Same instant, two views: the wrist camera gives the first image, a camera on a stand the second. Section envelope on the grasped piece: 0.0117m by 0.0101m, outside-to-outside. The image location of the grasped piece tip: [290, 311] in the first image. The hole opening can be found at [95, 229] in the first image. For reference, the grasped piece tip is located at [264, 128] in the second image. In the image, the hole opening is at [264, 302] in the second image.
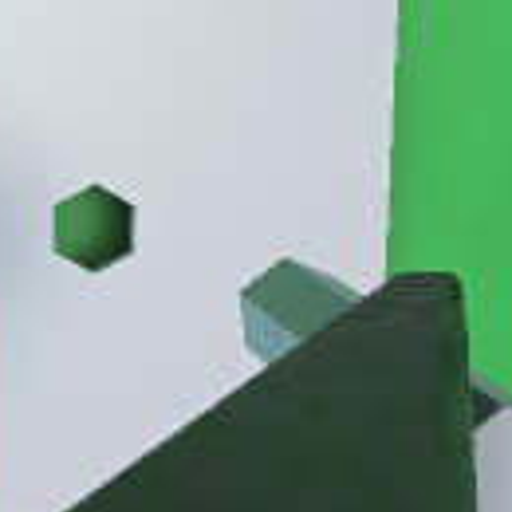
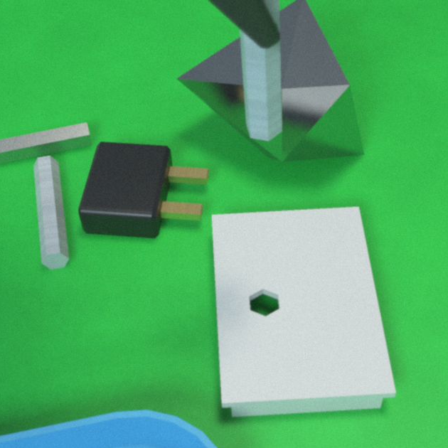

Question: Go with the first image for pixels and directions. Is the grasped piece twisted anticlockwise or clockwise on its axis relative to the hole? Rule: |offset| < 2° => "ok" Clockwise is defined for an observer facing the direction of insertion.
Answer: Anticlockwise

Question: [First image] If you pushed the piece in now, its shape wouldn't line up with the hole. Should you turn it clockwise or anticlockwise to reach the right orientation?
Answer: Turn it clockwise.

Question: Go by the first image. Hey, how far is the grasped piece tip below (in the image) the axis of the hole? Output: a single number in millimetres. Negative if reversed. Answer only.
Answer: -4.6

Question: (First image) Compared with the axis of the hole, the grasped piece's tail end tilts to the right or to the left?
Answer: Left

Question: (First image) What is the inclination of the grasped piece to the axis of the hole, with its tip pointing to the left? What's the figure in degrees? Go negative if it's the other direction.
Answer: -2.8

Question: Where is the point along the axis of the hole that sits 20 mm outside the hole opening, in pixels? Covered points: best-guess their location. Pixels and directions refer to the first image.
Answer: [129, 250]

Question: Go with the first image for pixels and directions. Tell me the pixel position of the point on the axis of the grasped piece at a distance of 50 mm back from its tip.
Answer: [463, 444]

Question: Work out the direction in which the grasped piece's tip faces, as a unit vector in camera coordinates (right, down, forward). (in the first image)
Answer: [-0.48, -0.25, 0.84]

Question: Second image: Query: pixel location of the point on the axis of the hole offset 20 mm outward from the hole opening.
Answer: [264, 272]

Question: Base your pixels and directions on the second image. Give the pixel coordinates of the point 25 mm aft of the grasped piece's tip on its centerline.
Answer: [261, 65]

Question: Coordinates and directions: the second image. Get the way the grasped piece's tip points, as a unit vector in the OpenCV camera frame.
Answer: [0.06, 0.57, 0.82]

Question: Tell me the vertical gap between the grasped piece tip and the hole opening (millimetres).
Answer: 89.5 mm

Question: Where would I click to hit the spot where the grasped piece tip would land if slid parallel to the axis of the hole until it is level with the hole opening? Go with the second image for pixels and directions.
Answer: [261, 293]

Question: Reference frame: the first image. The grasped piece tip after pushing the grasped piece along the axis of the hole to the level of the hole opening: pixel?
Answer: [91, 198]

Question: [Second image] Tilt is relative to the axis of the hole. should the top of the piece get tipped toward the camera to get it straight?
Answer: no

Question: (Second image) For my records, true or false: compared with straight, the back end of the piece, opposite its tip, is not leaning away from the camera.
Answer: True
